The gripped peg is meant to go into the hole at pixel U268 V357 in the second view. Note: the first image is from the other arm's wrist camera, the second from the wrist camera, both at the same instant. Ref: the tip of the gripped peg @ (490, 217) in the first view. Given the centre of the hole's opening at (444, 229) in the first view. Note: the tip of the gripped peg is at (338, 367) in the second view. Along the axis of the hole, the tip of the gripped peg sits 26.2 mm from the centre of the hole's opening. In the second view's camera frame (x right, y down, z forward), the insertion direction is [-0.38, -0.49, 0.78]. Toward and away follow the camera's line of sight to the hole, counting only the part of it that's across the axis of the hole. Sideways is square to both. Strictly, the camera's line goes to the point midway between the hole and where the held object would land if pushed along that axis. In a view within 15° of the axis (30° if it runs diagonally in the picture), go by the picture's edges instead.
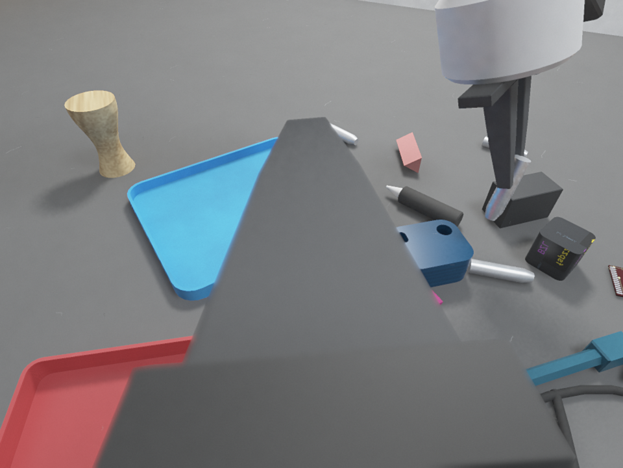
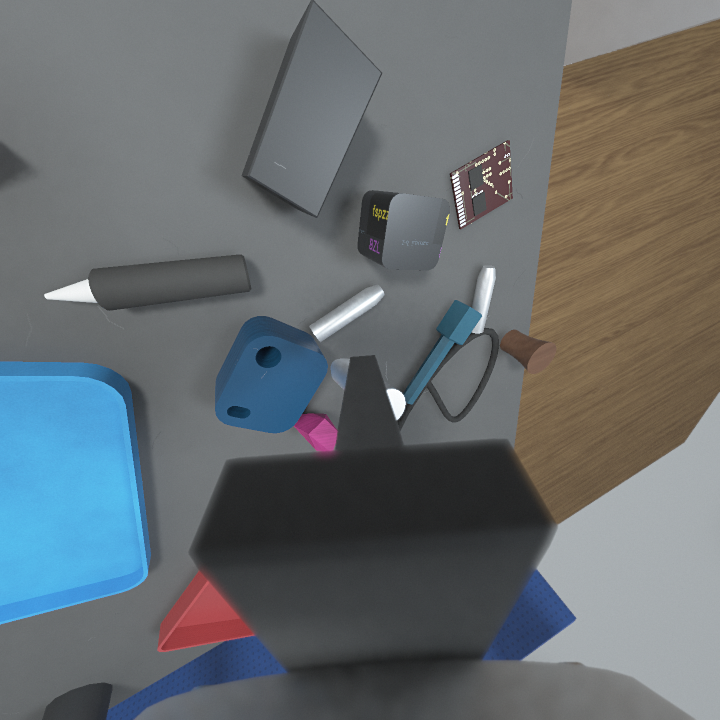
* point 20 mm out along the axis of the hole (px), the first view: (450, 210)
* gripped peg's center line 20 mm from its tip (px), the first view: (503, 192)
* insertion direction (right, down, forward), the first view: [0.00, 0.72, 0.70]
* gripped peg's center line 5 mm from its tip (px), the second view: (342, 370)
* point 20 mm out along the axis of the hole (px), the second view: (275, 380)
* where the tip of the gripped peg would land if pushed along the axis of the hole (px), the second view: (321, 340)
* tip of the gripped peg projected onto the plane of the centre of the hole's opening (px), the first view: (479, 243)
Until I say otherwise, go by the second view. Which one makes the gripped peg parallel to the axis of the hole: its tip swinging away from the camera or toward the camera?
toward
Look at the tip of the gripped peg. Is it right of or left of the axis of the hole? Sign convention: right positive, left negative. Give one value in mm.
+27
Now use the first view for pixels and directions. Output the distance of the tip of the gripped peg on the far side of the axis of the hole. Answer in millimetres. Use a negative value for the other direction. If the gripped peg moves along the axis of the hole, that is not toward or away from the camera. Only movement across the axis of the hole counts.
-3
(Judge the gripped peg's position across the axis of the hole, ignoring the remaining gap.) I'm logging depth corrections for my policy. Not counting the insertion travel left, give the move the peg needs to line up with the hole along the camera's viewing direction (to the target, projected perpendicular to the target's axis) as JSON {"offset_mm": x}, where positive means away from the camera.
{"offset_mm": 3}
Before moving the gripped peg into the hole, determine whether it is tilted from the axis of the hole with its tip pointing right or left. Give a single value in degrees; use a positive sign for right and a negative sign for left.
-6
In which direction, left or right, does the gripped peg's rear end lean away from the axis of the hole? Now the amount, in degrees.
6° right
